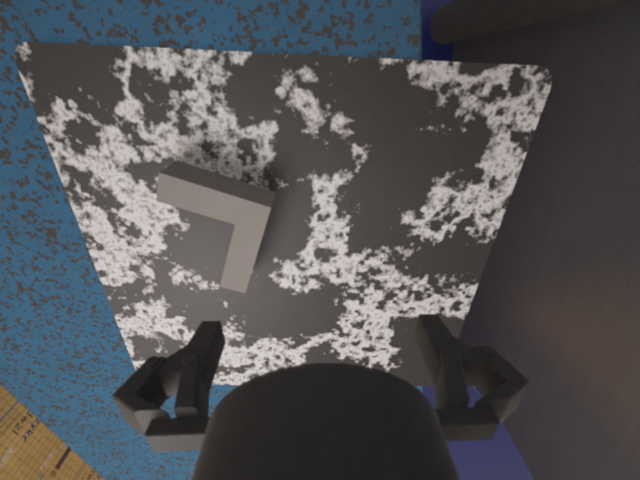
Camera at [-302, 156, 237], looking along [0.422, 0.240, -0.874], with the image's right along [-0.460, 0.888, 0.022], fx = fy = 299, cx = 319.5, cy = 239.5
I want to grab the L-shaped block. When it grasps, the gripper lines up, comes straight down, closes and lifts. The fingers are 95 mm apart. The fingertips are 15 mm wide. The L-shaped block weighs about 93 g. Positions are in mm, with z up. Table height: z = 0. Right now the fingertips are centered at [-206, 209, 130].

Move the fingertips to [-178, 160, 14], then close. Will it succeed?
Yes.
